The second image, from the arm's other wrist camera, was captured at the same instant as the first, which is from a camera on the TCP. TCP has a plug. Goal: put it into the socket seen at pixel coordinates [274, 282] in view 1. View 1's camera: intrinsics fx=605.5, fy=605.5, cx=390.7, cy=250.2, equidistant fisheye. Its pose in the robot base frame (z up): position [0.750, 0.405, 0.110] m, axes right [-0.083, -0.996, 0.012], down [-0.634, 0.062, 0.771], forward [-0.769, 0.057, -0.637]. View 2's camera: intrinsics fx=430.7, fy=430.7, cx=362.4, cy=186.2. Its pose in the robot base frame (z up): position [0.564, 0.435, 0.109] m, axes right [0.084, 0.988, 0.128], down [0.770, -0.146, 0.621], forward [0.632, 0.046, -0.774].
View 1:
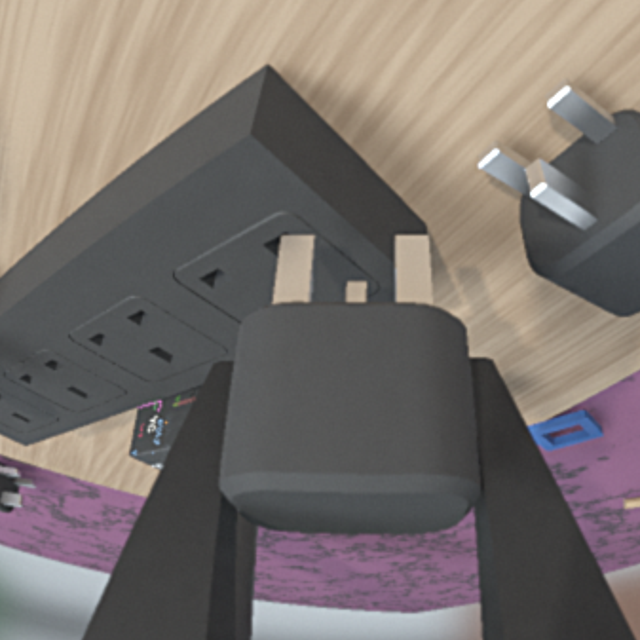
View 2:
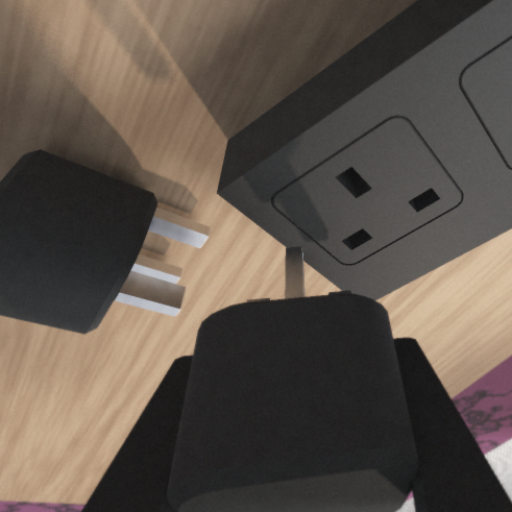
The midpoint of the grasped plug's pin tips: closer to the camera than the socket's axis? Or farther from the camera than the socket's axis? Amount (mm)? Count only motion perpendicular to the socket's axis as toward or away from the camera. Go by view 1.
closer, 19.2 mm
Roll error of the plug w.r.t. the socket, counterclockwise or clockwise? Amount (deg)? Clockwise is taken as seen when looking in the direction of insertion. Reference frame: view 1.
clockwise, 36 degrees
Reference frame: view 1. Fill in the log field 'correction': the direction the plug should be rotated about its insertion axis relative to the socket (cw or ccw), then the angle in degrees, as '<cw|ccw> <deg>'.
ccw 36
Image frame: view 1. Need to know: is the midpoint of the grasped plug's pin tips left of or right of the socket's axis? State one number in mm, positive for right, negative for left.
17.9
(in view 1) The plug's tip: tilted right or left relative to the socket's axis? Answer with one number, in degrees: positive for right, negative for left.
0
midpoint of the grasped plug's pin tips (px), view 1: (356, 270)
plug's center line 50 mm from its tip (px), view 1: (350, 509)
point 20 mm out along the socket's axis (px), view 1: (265, 355)
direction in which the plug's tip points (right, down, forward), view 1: [-0.01, -0.77, 0.64]
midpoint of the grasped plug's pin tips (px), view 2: (297, 275)
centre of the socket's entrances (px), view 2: (370, 200)
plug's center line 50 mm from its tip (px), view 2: (300, 500)
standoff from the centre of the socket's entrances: 9.0 mm
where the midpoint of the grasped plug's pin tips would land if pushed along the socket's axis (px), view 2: (297, 250)
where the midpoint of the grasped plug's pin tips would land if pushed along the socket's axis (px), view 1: (357, 237)
